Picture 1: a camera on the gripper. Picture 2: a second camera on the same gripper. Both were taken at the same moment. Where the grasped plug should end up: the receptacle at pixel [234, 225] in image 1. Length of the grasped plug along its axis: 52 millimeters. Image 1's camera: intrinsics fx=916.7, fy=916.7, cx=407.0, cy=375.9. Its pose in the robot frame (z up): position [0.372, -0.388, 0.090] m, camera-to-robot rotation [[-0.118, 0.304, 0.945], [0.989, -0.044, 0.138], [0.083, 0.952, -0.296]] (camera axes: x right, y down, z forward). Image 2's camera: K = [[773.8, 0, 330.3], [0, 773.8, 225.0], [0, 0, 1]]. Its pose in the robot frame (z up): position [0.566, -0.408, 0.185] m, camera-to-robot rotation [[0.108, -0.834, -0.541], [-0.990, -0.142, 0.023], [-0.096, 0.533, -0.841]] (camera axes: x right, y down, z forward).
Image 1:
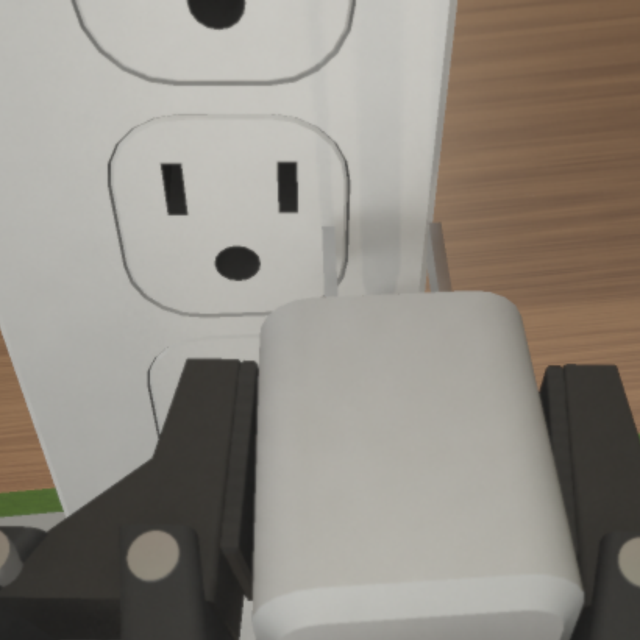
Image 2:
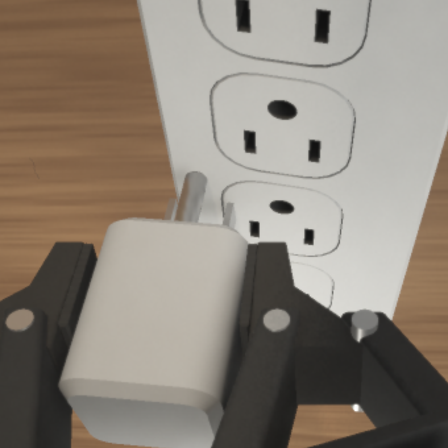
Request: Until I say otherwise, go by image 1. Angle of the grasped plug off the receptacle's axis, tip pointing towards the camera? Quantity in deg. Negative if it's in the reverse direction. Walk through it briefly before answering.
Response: Tip at [381, 272]
30 mm back along its center line: [399, 470]
If it were straight, that would be at [412, 460]
The difference has a component of 9.2 px away from the camera
At about 5.83 px/mm, that's 9.2 / 5.83 = 1.6 mm
Its back end leans asin(1.6 / 30) = 3° that way, so its tip points towards the camera
=> 3

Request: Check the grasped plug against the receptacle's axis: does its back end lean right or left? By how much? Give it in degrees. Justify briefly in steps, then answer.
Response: Tip at [381, 272]
30 mm back along its center line: [399, 470]
If it were straight, that would be at [412, 460]
The difference has a component of 12.1 px left
At about 9.52 px/mm, that's 12.1 / 9.52 = 1.3 mm
Its back end leans asin(1.3 / 30) = 2° that way, so its tip points right
=> 2° left

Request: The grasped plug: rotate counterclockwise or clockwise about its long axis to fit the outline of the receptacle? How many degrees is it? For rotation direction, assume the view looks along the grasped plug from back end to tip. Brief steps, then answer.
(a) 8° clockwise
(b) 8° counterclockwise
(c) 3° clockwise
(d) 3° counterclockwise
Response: Across its tip, its midline runs from [324, 275] to [437, 270]
Matched to the receptacle, that would run from [324, 272] to [437, 272]
So it's rolled about 3° counterclockwise
=> c

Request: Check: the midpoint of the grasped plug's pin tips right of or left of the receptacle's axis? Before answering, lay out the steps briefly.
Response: Tip at [381, 272], receptacle at [234, 225]
Gap along the axis ≈ 0.6 mm
Pushed straight in, it lands at [380, 269]
Its miss has a component of 141.8 px right
Scale that way ≈ 8.21 px/mm
Offset = 141.8 / 8.21 = 17.3 mm
=> right

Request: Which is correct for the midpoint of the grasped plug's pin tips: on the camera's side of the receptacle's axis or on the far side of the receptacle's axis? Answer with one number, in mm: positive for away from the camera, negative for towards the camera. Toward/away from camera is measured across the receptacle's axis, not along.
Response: 8.5

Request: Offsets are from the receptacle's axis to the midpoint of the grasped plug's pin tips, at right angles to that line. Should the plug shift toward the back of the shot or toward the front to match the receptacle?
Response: Toward the front
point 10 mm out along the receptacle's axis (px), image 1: [234, 280]
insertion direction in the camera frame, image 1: [-0.13, -0.73, 0.67]
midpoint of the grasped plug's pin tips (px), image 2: [200, 193]
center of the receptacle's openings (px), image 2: [281, 221]
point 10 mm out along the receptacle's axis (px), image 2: [274, 259]
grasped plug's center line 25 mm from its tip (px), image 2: [177, 293]
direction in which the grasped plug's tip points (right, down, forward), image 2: [0.09, -0.82, 0.57]
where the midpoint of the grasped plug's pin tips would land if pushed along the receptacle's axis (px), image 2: [201, 191]
